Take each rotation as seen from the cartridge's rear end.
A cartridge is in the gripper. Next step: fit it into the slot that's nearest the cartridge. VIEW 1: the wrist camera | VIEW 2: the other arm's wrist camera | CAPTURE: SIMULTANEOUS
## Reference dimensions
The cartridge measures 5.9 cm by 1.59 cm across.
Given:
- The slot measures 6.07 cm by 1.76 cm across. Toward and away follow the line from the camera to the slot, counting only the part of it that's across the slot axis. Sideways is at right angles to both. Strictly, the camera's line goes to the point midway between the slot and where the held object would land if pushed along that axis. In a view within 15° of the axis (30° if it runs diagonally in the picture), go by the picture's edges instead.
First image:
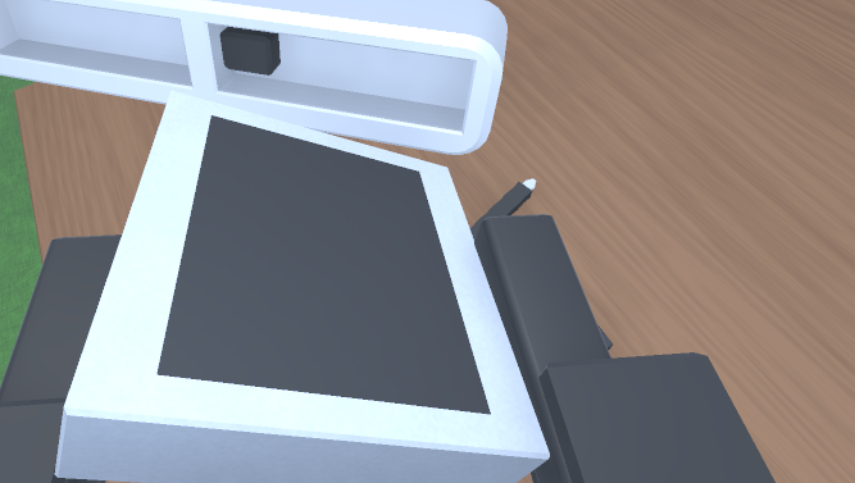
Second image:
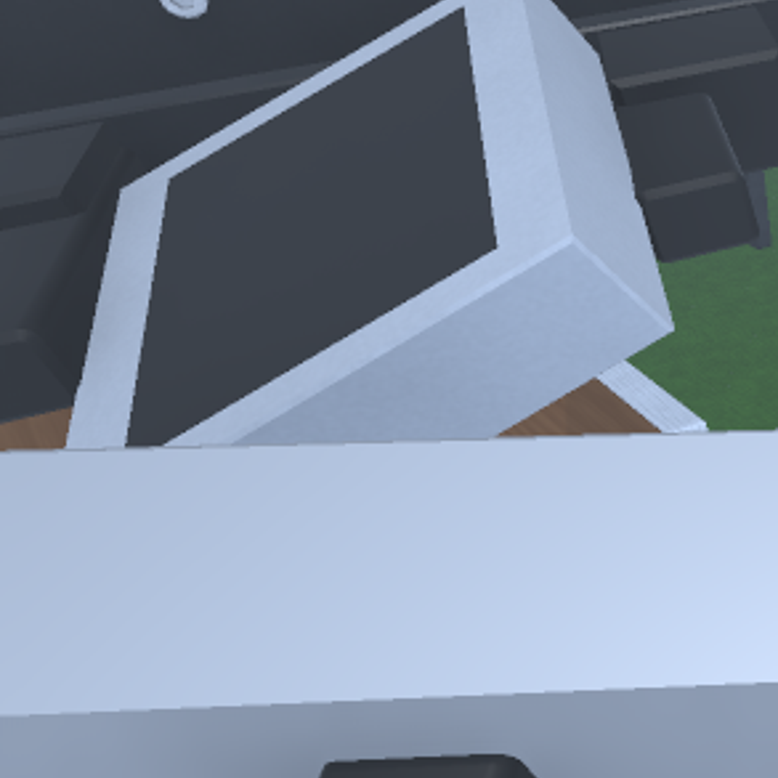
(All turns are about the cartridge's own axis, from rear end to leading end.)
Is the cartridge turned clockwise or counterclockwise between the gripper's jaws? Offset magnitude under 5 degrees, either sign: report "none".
Clockwise
